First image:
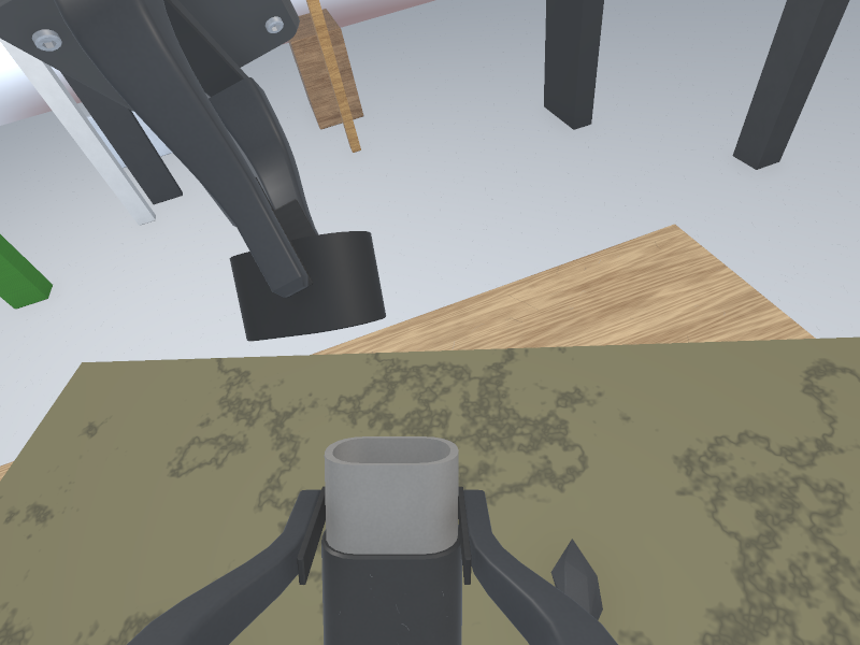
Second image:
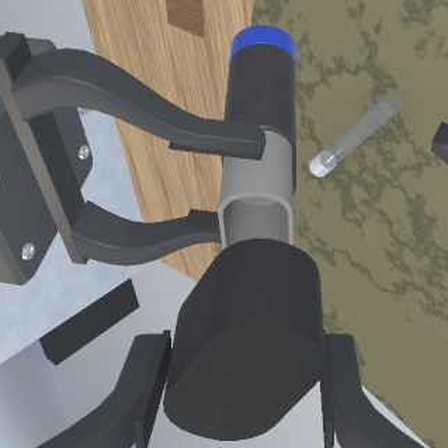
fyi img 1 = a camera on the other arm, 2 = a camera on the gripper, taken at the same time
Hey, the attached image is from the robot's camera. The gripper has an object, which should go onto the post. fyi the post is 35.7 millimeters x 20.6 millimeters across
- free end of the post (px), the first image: (392, 449)
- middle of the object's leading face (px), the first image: (316, 329)
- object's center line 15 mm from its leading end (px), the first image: (304, 272)
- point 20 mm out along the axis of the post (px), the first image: (391, 376)
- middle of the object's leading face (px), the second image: (247, 298)
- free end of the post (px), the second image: (256, 231)
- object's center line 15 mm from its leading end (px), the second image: (243, 357)
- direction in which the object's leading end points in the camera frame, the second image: [-0.01, -0.55, 0.84]
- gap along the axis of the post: 32.7 mm
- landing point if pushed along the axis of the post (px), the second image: (253, 186)
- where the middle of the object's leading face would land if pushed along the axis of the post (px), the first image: (319, 449)

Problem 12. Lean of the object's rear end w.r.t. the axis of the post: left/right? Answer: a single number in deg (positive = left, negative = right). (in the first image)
+10

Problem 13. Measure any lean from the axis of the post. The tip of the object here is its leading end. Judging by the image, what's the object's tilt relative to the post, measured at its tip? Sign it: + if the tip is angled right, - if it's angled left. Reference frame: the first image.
10°

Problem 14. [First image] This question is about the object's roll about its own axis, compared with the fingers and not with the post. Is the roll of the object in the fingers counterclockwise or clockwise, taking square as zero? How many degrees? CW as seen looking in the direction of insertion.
30° clockwise

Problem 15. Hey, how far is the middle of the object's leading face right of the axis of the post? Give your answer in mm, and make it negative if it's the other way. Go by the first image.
-19.4

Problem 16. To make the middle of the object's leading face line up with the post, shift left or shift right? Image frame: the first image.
right

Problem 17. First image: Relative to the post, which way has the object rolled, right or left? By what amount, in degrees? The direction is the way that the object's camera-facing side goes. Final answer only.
30° left

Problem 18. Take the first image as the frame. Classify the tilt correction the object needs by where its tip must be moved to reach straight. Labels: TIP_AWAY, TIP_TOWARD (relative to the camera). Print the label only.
TIP_AWAY

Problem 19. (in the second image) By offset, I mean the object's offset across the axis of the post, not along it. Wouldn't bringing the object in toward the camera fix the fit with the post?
No
